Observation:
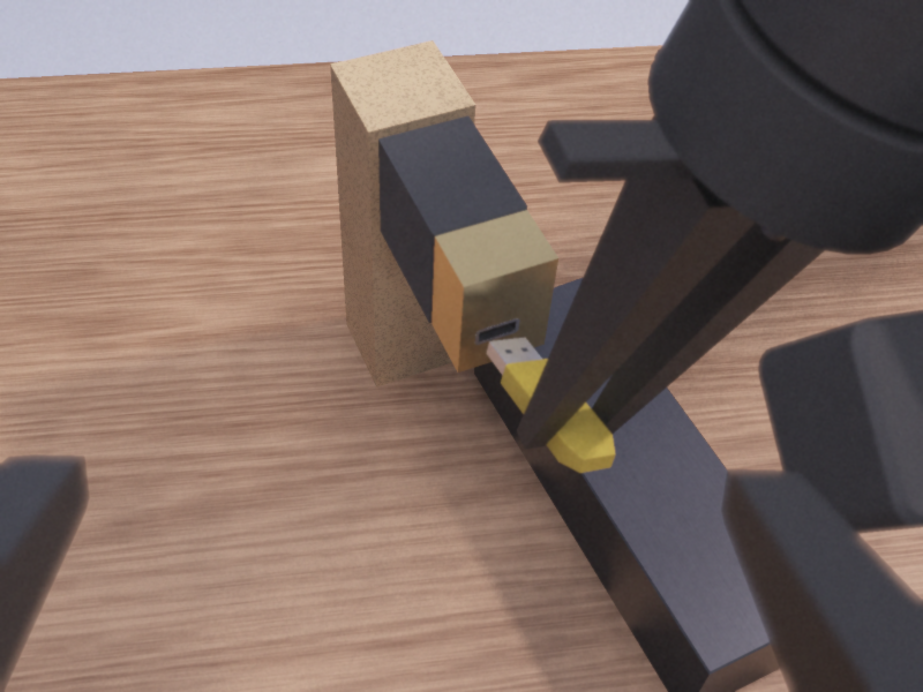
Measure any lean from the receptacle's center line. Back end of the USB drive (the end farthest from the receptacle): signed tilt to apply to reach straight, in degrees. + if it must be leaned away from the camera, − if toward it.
11°
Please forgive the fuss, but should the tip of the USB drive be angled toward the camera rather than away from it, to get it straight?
Yes
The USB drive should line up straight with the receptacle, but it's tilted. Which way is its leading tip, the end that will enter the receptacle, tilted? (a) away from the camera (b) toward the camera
a
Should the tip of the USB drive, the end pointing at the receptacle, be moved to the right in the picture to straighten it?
Yes
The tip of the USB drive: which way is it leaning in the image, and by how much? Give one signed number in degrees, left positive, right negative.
6°
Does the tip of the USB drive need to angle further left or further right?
Further right
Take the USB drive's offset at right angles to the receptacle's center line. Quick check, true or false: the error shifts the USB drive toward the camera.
True
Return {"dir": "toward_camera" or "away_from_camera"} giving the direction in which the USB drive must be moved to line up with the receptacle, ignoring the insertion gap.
{"dir": "away_from_camera"}
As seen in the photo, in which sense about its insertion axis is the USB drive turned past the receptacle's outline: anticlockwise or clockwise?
clockwise
